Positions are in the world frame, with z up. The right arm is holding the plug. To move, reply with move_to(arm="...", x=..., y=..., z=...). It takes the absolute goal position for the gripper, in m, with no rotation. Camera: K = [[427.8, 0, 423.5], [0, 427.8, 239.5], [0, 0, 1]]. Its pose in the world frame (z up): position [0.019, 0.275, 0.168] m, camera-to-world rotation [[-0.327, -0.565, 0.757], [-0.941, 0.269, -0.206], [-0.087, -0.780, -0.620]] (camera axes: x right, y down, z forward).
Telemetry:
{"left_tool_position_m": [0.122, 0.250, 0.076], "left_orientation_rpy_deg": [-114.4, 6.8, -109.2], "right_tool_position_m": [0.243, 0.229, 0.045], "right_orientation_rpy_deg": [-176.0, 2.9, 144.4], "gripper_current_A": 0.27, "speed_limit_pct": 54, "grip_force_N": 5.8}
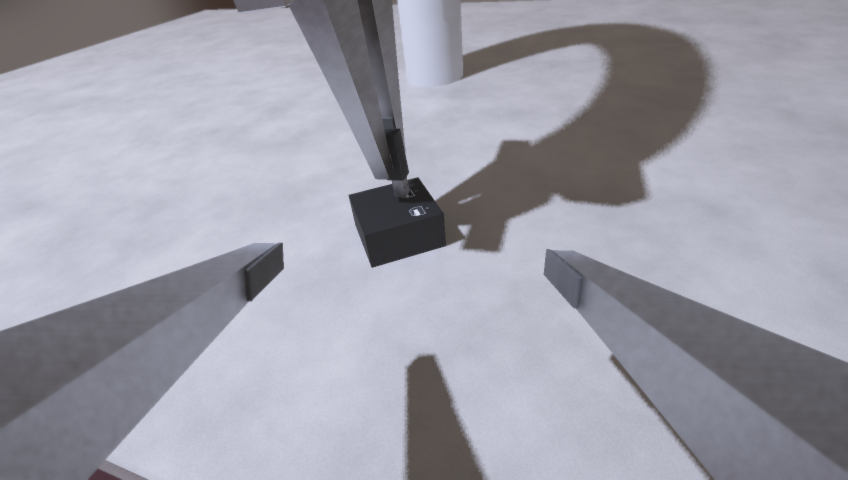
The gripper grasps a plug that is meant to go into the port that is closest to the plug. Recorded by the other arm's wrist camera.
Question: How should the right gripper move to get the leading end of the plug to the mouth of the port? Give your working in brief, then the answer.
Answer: Now at [0.243, 0.229, 0.045]
Move by [0.004, -0.004, -0.003]
x: 0.243 + 0.004 = 0.247
y: 0.229 - 0.004 = 0.225
z: 0.045 - 0.003 = 0.042
Answer: move_to(arm="right", x=0.247, y=0.225, z=0.042)
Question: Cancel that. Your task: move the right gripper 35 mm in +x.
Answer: move_to(arm="right", x=0.278, y=0.229, z=0.045)
